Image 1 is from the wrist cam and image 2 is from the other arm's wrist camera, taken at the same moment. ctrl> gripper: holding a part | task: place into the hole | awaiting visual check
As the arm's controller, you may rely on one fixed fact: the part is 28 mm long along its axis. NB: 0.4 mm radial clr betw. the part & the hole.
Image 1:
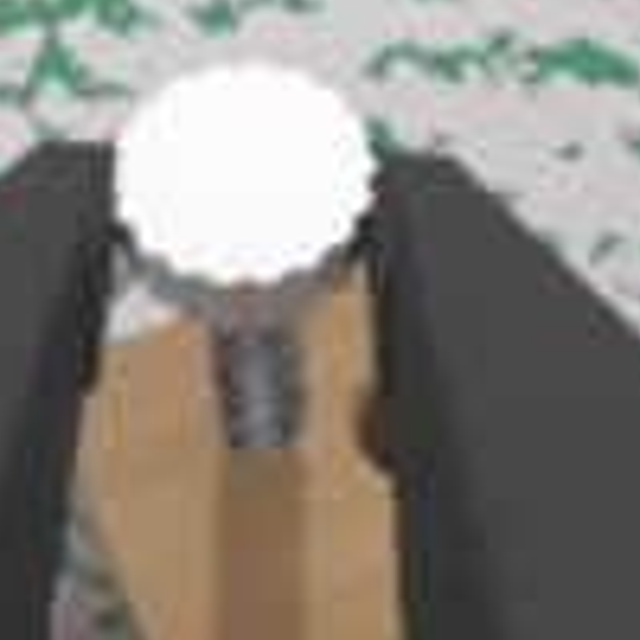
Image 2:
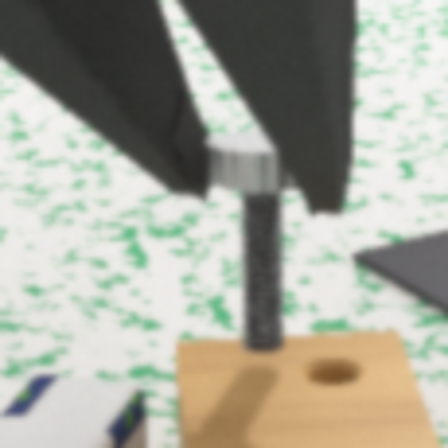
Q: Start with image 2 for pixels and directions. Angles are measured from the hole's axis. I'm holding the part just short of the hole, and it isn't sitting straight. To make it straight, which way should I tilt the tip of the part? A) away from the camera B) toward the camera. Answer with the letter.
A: A
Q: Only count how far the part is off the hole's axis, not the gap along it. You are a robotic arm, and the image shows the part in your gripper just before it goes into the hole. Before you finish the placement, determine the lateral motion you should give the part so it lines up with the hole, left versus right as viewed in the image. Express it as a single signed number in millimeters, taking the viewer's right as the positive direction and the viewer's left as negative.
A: +9 mm
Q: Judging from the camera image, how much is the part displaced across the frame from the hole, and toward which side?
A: 9 mm toward the left
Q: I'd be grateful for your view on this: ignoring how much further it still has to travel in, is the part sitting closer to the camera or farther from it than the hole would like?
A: farther
